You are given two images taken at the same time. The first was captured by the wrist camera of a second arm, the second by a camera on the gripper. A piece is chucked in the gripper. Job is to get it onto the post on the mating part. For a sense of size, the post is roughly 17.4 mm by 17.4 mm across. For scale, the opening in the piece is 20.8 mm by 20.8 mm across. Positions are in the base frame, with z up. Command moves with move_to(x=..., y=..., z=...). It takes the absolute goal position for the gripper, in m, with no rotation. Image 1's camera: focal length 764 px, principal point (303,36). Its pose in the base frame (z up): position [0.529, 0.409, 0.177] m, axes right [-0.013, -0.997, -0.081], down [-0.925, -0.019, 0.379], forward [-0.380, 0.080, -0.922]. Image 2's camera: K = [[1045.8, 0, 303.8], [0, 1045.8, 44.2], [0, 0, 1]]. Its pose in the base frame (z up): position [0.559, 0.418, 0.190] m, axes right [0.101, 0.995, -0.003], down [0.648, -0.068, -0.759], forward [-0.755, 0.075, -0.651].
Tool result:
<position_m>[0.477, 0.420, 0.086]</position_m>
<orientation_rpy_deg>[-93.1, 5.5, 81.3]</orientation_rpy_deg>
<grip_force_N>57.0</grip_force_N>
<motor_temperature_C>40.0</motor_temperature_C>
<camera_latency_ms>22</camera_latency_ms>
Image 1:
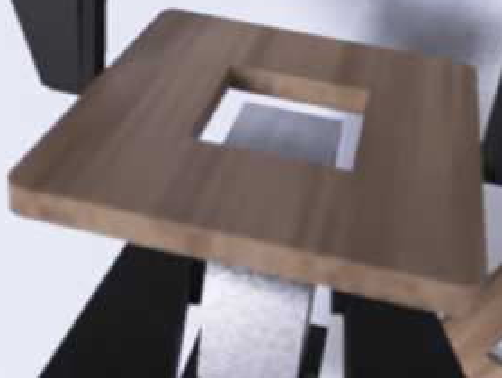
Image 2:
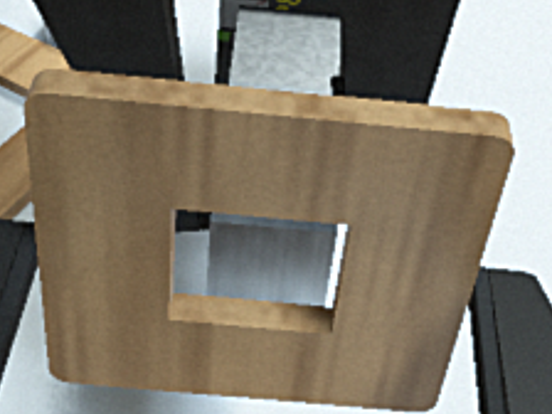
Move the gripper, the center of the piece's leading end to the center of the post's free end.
move_to(x=0.468, y=0.422, z=0.070)
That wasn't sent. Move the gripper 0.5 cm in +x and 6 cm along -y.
move_to(x=0.482, y=0.360, z=0.086)
